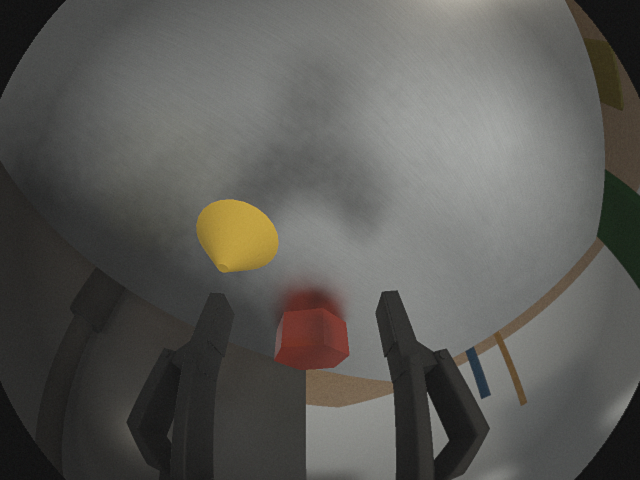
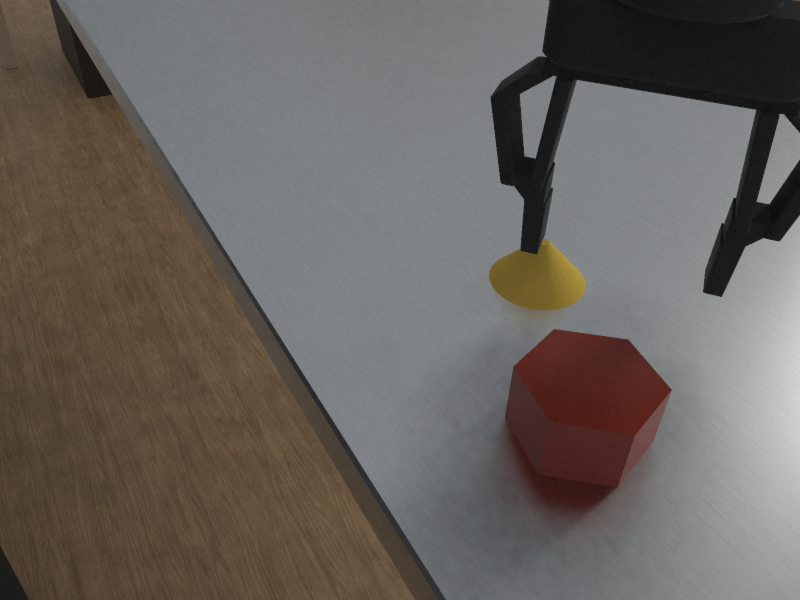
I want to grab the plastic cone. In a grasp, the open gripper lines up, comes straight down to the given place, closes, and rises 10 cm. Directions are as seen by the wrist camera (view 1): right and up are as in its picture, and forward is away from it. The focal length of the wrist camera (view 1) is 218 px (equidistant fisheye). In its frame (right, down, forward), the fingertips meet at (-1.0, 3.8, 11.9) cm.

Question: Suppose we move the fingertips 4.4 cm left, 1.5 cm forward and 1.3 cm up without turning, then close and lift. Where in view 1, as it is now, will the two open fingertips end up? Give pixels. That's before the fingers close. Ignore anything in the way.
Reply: (183, 275) and (303, 277)

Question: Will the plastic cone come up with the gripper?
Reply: No.

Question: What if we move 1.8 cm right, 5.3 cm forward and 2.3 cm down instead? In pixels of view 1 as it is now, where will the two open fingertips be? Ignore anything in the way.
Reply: (276, 314) and (381, 310)

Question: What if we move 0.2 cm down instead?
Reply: (230, 308) and (377, 306)

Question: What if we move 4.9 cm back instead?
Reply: (185, 336) and (410, 337)
